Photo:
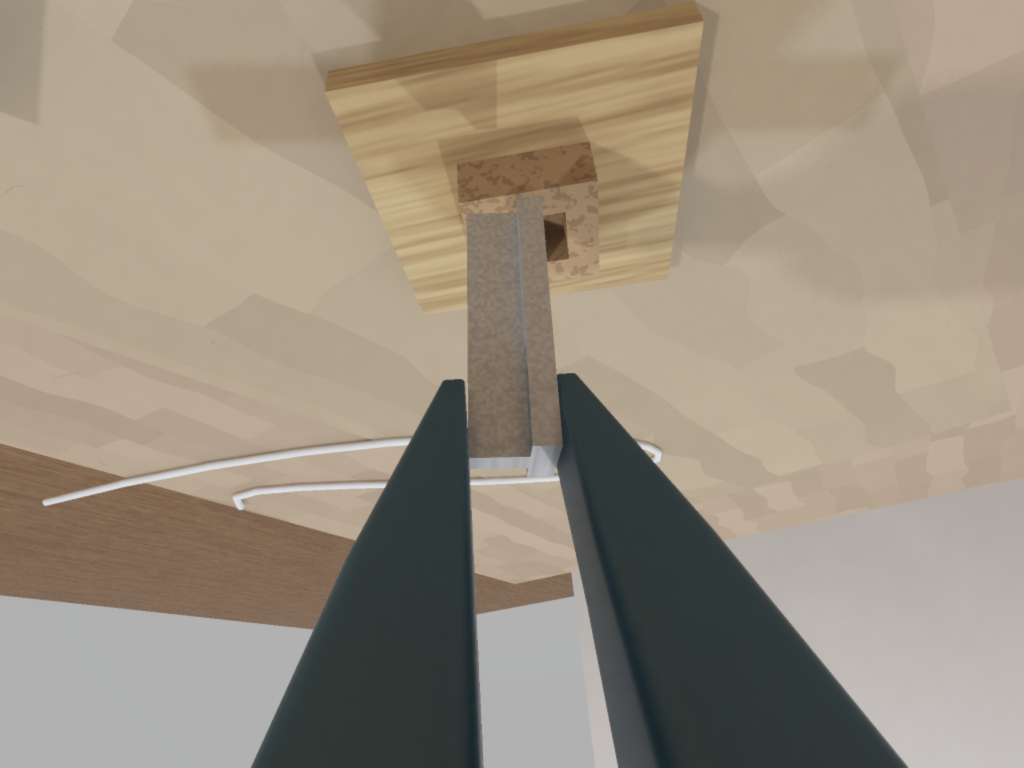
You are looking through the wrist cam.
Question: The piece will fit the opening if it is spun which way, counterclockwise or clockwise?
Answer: counterclockwise
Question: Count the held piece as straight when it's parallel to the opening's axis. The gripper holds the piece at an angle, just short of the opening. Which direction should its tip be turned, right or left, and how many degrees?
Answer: Left, 2.2 degrees
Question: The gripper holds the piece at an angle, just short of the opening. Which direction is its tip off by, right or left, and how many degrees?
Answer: Right, 2.2 degrees
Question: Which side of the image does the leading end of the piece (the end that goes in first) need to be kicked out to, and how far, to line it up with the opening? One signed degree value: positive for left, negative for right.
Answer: 2.2°
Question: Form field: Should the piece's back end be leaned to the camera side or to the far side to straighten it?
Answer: The back end should be leaned 3.2° to the camera side.
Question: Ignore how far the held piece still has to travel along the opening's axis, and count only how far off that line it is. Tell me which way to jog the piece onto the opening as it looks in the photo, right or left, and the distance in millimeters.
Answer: Right, 6.0 millimeters
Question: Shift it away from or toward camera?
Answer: Away
